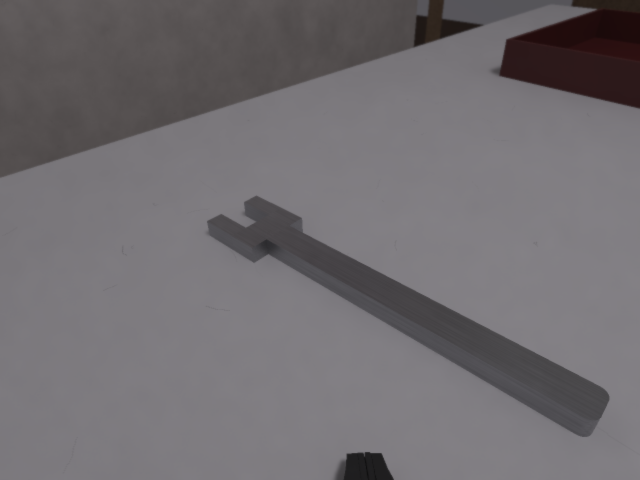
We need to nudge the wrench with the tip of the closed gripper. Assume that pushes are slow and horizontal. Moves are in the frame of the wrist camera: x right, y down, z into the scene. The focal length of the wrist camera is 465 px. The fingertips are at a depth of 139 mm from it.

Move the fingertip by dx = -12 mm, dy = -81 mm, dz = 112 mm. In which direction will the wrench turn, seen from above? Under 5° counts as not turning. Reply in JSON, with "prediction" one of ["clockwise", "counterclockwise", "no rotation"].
{"prediction": "clockwise"}

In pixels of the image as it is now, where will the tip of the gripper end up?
(322, 211)

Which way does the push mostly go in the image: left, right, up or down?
up

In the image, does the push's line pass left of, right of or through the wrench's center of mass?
Left of it
